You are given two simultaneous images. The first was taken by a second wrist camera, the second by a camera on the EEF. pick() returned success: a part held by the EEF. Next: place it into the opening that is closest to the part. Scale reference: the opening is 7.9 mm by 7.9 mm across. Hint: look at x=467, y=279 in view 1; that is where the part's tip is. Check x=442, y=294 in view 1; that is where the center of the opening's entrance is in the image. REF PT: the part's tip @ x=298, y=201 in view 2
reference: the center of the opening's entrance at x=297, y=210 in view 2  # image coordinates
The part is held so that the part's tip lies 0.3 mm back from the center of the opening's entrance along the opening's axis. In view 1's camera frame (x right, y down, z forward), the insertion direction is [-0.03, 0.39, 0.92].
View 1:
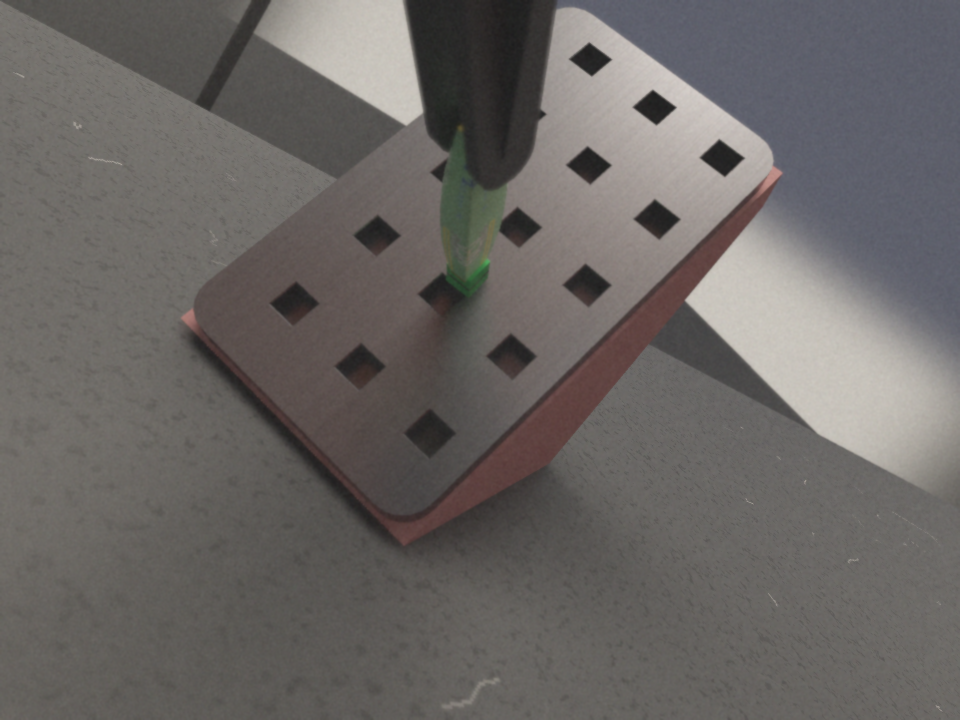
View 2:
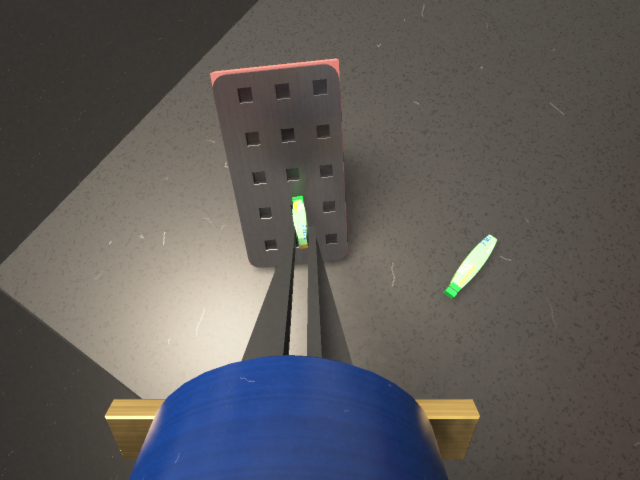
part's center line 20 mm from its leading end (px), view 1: x=470, y=236
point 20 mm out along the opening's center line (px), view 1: x=440, y=250
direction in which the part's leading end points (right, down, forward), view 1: [-0.06, 0.37, 0.93]
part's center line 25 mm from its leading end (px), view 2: x=300, y=216
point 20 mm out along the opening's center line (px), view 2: x=297, y=222
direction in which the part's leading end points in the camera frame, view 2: [-0.08, -0.48, 0.87]
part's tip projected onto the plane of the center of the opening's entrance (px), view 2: x=298, y=200
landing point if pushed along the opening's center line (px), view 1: x=467, y=280

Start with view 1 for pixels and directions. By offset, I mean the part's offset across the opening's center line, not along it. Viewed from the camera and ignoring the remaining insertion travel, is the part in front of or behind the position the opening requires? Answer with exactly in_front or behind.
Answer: behind

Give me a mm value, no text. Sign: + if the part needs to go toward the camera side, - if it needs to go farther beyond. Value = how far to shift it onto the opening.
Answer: 4

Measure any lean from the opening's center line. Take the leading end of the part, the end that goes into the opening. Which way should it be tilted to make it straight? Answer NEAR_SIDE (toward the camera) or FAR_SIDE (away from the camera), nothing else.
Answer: NEAR_SIDE

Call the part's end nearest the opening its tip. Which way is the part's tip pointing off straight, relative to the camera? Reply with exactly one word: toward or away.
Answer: away

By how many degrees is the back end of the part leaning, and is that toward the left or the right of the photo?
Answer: 2°, toward the right.

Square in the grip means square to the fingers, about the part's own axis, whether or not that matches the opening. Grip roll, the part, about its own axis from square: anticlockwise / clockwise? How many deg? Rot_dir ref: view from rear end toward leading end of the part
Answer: 9 degrees anticlockwise

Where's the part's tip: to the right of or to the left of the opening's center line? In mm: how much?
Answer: 6 mm right

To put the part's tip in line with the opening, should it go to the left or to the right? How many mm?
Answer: 6 mm left
